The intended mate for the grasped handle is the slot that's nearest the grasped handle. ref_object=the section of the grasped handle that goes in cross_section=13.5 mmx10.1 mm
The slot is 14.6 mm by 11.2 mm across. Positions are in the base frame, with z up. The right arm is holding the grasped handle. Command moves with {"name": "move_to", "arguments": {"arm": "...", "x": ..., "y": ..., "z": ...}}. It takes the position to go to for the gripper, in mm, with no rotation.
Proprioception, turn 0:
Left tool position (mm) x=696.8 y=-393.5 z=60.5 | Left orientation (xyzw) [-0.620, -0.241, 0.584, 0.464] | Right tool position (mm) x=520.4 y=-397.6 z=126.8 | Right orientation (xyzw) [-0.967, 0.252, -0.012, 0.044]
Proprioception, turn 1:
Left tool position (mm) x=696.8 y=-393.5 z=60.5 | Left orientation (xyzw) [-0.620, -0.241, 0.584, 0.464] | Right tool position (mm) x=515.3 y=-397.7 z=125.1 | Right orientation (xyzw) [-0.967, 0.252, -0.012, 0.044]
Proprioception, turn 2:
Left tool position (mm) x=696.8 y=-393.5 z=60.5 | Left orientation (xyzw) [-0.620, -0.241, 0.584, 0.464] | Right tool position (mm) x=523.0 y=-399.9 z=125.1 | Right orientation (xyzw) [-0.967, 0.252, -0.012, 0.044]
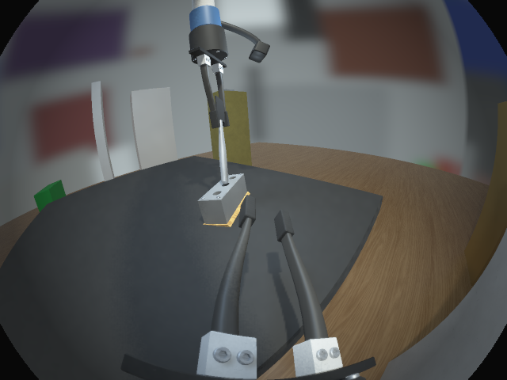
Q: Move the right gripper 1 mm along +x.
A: {"name": "move_to", "arguments": {"arm": "right", "x": 524.0, "y": -399.9, "z": 125.1}}
